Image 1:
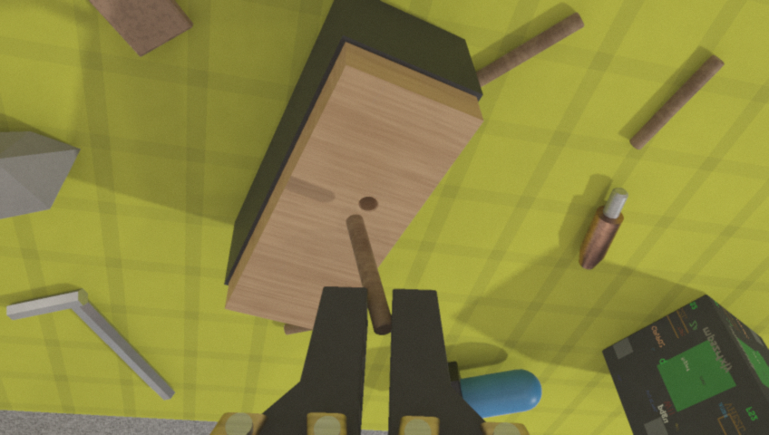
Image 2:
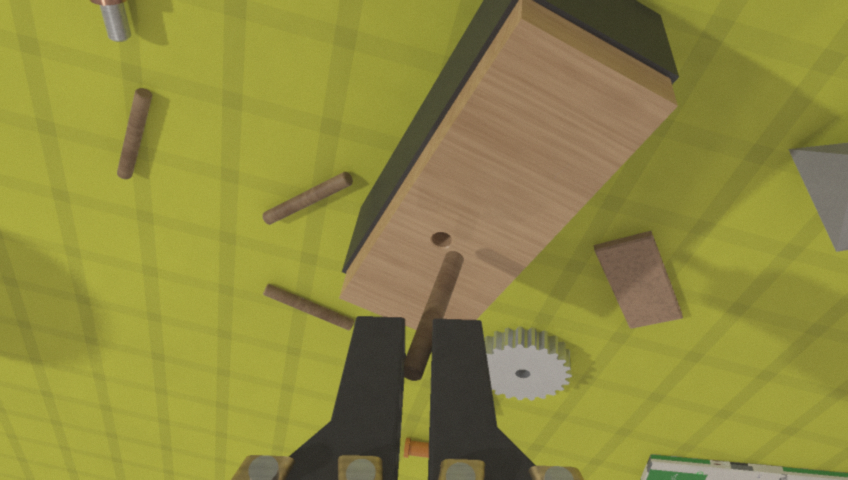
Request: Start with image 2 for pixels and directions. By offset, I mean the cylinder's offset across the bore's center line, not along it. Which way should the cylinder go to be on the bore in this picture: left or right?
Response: left
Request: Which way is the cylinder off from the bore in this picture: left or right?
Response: right
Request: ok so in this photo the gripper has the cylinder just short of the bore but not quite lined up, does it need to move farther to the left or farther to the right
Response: farther to the left
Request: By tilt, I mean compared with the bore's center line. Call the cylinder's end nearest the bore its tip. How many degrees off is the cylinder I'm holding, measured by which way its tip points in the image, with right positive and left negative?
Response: 9°
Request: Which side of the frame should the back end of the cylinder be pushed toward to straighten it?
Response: Right
